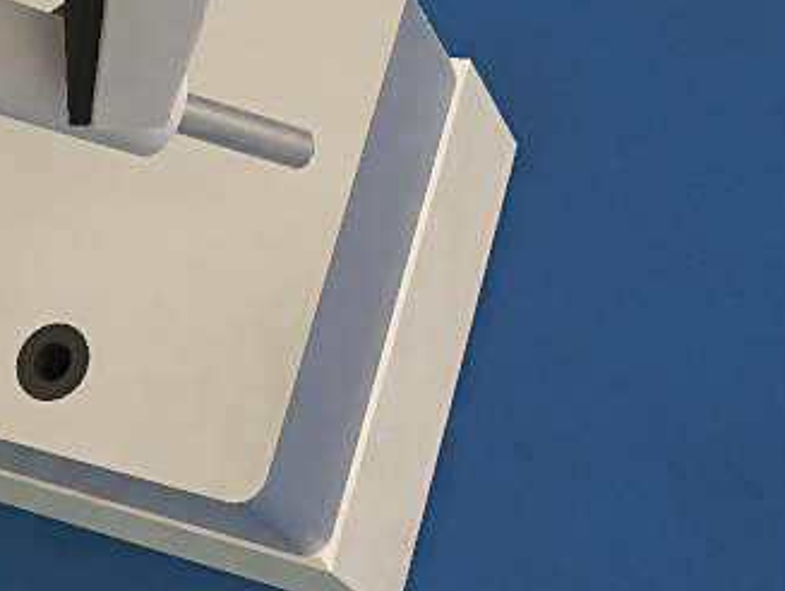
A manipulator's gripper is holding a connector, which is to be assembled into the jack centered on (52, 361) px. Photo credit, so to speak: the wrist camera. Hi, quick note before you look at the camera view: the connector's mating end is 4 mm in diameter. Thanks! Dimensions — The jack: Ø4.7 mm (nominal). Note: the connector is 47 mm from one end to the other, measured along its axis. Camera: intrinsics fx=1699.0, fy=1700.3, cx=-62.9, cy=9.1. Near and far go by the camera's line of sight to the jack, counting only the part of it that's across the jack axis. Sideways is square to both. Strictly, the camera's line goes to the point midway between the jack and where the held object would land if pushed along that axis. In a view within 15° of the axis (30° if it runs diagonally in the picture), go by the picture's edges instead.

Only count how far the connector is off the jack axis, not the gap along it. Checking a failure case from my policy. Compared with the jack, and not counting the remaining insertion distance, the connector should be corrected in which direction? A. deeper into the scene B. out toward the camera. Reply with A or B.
A
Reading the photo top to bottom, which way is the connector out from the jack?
Toward the top
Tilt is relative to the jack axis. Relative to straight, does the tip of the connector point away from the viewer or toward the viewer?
toward
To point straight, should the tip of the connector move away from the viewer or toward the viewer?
away
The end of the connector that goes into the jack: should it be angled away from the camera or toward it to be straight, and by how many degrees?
Away from the camera, 19.6°
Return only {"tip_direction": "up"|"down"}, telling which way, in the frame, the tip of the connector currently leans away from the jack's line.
{"tip_direction": "up"}
